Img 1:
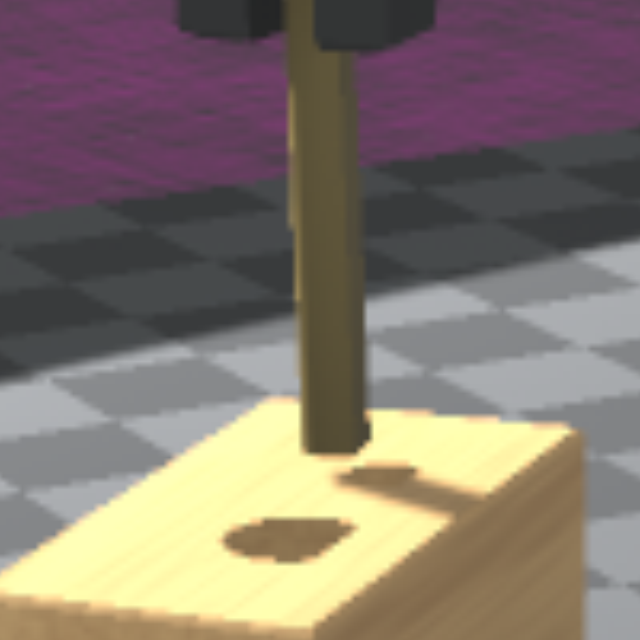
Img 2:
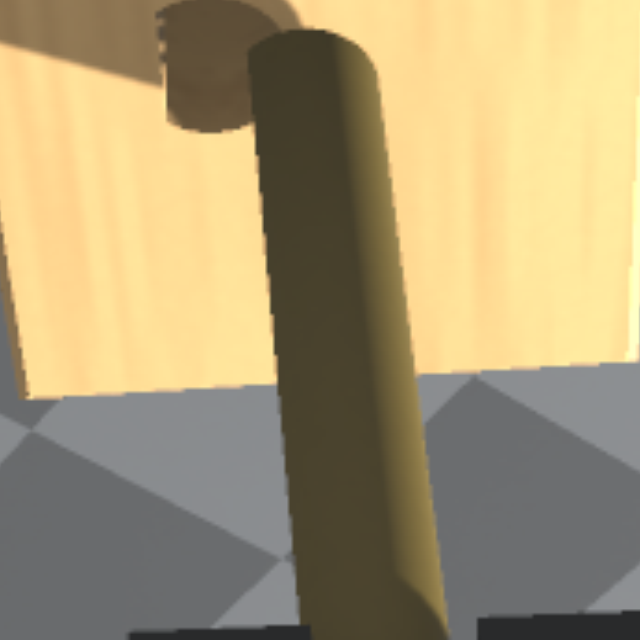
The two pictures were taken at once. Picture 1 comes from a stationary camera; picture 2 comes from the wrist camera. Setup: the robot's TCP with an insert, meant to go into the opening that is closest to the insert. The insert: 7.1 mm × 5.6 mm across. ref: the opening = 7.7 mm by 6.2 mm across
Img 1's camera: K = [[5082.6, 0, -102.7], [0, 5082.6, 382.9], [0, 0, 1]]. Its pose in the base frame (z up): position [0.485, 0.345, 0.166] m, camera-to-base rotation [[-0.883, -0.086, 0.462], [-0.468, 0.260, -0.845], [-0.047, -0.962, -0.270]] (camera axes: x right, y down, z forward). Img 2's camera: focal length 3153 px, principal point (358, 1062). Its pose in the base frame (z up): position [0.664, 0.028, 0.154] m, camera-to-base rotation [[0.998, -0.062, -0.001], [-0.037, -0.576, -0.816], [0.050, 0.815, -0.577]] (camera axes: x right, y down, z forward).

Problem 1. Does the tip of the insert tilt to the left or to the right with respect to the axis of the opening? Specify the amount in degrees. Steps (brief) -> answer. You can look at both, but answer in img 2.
Tip at (303, 91)
30 mm back along its center line: (354, 570)
If it were straight, that would be at (332, 557)
The difference has a component of 21.7 px to the right
At about 24.29 px/mm, that's 21.7 / 24.29 = 0.9 mm
Its tail end leans asin(0.9 / 30) = 2° that way, so its tip points to the left
Final answer: 2° left
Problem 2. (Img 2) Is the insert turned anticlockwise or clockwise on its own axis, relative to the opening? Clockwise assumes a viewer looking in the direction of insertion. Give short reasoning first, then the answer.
Across its tip, its midline runs from (244, 104) to (361, 79)
Matched to the opening, that would run from (243, 96) to (363, 87)
So it's rolled about 9° anticlockwise
Final answer: anticlockwise
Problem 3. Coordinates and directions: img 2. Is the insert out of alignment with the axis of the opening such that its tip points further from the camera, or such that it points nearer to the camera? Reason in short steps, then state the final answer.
Tip at (303, 91)
30 mm back along its center line: (354, 570)
If it were straight, that would be at (332, 557)
The difference has a component of 14.4 px further from the camera
At about 17.17 px/mm, that's 14.4 / 17.17 = 0.8 mm
Its tail end leans asin(0.8 / 30) = 2° that way, so its tip points nearer to the camera
Final answer: nearer
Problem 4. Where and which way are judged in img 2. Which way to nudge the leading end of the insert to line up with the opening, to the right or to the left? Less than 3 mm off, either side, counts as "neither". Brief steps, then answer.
Tip at (303, 91), opening at (210, 66)
Gap along the axis ≈ 2.3 mm
Pushed straight in, it lands at (301, 61)
Its miss has a component of 90.9 px to the right
Scale that way ≈ 21.3 px/mm
Offset = 90.9 / 21.3 = 4.3 mm
Final answer: left
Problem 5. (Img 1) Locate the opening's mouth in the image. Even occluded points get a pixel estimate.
(384, 475)
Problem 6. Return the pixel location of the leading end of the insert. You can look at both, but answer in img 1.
(341, 447)
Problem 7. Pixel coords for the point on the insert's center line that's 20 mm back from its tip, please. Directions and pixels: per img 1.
(332, 233)
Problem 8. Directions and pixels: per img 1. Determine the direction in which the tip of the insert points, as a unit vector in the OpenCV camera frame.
[0.06, 0.97, 0.23]
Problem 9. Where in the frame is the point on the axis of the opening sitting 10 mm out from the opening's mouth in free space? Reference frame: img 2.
(215, 206)
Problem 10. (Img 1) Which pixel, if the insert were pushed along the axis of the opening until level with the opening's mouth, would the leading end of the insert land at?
(341, 471)
